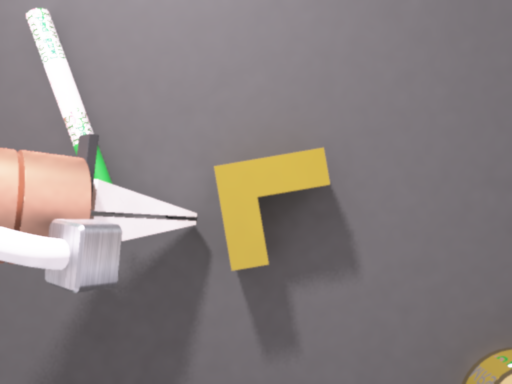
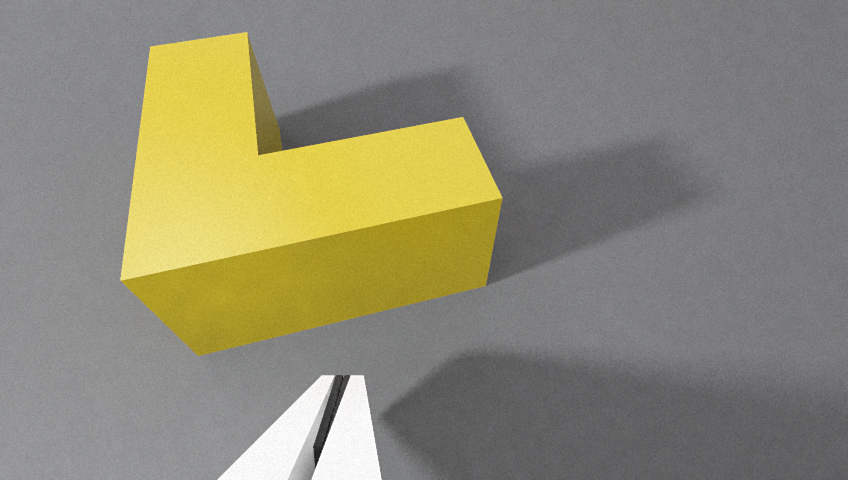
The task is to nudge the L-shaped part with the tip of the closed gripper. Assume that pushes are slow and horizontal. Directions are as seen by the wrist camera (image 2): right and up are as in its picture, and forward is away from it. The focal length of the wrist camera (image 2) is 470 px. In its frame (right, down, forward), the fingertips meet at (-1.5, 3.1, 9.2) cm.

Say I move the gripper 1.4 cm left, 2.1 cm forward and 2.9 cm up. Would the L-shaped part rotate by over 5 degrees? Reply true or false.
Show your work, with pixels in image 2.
The push goes from (345, 400) to (303, 251).
In image 2, it goes mostly up.
The center of mass is at (281, 197). Projected to the push's height, it's at (288, 215).
The push's line passes through the center of mass.
Pushing up, through the center of mass, slides it with almost no turn.
Answer: false

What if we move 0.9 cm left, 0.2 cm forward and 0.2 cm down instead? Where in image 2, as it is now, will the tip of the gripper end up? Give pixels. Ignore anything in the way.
(304, 407)
